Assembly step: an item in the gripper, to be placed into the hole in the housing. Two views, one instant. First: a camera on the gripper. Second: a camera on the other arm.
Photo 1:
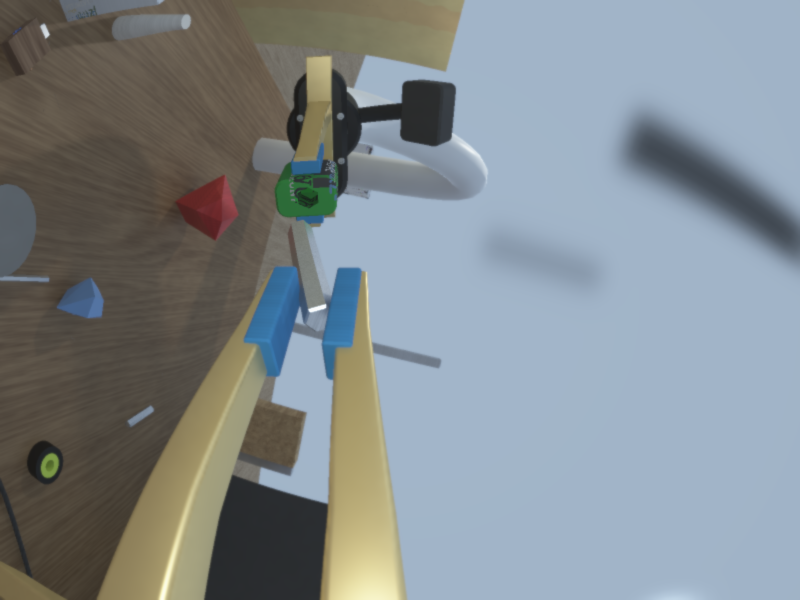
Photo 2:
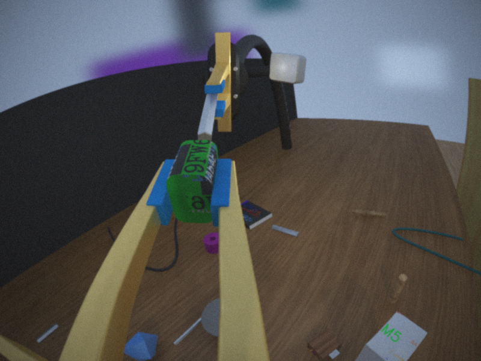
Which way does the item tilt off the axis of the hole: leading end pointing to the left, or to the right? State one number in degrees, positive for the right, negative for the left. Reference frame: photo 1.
-11
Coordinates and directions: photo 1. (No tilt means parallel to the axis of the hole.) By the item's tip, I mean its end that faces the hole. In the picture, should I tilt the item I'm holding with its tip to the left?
No
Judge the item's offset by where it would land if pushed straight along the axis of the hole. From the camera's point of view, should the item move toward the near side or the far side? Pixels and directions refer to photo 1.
Toward the near side.
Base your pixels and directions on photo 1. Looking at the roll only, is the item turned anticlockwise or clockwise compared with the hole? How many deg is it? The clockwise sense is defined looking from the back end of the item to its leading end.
clockwise, 23°
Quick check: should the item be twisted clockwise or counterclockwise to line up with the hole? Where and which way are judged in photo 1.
counterclockwise
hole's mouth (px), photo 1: (307, 198)
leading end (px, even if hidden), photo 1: (299, 230)
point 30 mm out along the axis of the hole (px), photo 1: (301, 228)
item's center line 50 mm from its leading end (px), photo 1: (318, 308)
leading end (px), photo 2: (204, 137)
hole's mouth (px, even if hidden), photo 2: (200, 161)
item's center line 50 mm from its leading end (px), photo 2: (211, 98)
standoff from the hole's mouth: 27.7 mm
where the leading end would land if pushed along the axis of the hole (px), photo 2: (197, 162)
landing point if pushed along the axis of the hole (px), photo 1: (305, 202)
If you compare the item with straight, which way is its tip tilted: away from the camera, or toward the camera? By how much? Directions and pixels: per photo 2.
Away from the camera, 11 degrees
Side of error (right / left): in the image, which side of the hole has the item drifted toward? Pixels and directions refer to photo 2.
Left
